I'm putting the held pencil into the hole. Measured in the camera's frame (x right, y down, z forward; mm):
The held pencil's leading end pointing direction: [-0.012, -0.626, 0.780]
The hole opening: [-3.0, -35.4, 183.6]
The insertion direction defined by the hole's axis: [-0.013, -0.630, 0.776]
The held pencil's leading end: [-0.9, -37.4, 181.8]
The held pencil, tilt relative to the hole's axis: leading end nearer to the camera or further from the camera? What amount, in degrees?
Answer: 0 degrees
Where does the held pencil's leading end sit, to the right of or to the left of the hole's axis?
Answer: right
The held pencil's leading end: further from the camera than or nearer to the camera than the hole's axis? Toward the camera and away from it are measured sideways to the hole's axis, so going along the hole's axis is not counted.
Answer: nearer
